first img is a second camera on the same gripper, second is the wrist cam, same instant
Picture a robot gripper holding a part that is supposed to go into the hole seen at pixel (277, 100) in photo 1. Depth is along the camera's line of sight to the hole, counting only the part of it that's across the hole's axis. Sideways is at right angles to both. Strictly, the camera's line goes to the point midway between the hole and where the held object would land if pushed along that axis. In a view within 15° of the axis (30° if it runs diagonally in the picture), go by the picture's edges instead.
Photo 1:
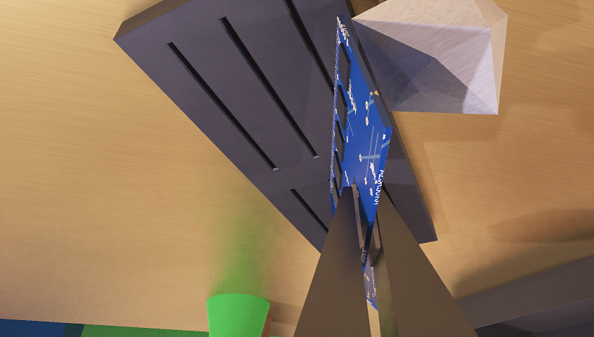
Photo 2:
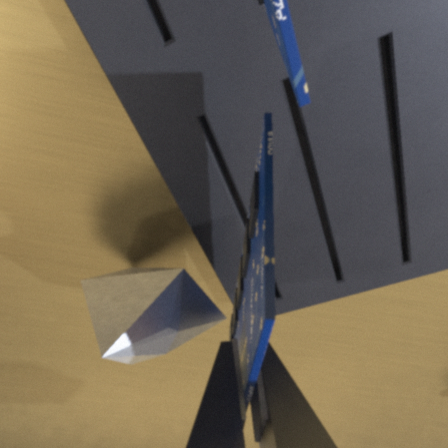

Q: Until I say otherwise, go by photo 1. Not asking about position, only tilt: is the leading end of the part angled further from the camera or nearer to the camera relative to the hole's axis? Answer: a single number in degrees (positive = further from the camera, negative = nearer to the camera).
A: 6.1
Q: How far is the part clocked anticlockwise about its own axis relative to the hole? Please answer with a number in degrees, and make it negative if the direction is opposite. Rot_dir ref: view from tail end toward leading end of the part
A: -23.8
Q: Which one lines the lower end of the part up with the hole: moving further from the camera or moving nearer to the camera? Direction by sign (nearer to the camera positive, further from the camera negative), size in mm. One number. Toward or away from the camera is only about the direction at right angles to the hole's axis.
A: -2.2
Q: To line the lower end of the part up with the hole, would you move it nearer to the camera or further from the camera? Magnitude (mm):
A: Further, 2.2 mm
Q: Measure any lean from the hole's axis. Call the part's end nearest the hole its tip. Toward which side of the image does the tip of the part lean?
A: Left
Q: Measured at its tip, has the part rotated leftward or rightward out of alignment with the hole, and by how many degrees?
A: Leftward, 6.3°
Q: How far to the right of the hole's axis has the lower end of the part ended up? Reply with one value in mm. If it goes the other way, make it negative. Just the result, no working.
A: 21.6
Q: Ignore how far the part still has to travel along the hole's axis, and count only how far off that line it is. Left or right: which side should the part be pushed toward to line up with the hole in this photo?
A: left
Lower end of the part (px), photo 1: (335, 116)
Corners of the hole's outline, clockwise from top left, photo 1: (222, 23), (227, 21), (316, 154), (312, 156)
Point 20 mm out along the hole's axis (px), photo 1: (275, 138)
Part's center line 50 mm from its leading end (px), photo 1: (366, 229)
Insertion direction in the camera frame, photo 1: [0.00, -0.78, 0.62]
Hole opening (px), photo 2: (318, 200)
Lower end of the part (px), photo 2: (247, 234)
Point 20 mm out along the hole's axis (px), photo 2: (333, 248)
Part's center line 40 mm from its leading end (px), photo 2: (244, 362)
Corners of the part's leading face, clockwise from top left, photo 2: (263, 118), (270, 119), (237, 307), (232, 306)
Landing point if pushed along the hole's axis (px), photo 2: (243, 208)
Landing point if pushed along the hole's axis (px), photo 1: (333, 95)
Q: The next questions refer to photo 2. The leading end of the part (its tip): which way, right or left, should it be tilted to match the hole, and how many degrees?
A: Left, 8.0°
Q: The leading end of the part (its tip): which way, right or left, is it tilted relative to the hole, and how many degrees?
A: Right, 8.0°
